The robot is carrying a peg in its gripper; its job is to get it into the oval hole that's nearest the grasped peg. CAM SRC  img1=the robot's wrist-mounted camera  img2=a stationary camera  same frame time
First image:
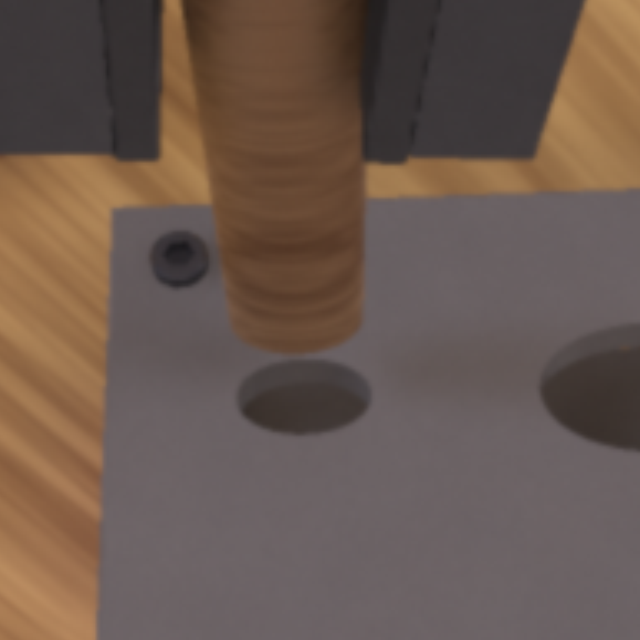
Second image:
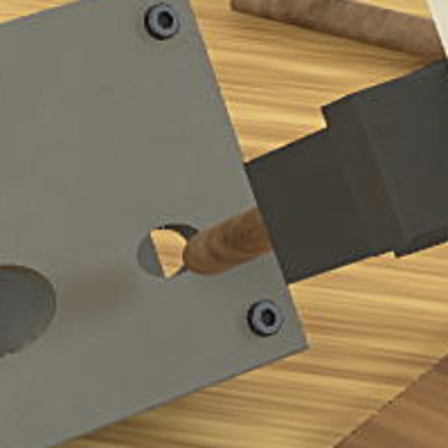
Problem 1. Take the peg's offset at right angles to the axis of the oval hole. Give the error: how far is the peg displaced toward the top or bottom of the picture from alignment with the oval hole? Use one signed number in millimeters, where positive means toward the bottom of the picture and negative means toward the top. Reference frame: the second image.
+1.7 mm

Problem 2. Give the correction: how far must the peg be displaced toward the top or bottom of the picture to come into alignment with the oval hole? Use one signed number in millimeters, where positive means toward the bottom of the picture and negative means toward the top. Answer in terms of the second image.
-1.7 mm

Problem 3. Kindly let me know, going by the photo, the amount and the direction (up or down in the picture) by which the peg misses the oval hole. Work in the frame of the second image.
Down, 1.7 mm

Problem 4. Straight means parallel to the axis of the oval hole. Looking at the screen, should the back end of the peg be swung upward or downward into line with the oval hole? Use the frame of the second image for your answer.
downward

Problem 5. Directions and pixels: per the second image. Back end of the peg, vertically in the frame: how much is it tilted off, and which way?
4°, up
